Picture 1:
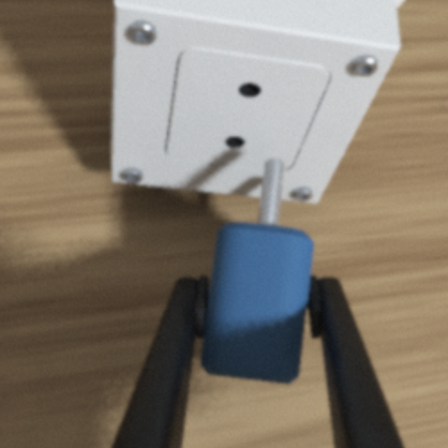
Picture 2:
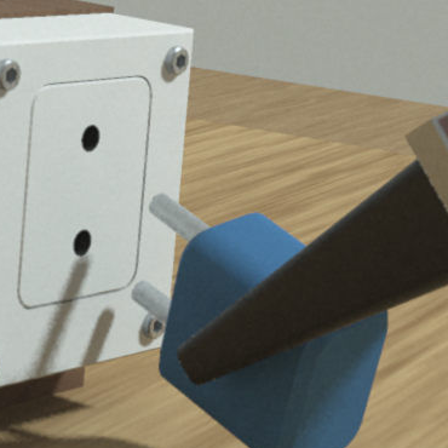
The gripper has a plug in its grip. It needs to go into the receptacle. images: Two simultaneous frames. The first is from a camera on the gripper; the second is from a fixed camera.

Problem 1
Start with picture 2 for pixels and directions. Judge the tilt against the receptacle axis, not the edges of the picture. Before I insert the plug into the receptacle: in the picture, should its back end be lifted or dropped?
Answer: Lifted

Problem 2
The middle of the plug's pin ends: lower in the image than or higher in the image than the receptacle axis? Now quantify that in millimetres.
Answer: 6.8 mm lower

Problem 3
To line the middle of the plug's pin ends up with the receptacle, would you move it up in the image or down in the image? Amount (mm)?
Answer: 6.8 mm up

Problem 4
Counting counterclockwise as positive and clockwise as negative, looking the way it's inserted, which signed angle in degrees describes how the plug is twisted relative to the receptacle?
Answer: 11°

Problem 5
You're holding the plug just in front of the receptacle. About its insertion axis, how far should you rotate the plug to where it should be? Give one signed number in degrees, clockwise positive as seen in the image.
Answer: +11°

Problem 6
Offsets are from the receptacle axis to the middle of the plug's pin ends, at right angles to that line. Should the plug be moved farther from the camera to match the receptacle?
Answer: No

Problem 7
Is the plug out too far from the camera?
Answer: Yes
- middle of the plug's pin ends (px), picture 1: (274, 172)
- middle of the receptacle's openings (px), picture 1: (241, 117)
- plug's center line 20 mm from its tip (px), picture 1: (264, 255)
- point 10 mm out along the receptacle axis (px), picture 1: (241, 154)
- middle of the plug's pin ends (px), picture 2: (147, 246)
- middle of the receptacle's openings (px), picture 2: (86, 190)
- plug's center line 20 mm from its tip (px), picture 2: (222, 304)
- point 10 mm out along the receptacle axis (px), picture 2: (129, 201)
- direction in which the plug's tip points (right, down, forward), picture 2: [-0.68, -0.48, 0.55]
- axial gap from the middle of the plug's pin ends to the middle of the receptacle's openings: 7.0 mm
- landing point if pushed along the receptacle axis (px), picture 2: (117, 238)
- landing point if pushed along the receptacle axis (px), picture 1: (274, 147)

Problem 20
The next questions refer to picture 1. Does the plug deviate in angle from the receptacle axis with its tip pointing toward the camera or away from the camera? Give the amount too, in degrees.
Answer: 17° toward

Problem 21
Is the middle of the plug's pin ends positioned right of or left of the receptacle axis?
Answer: right
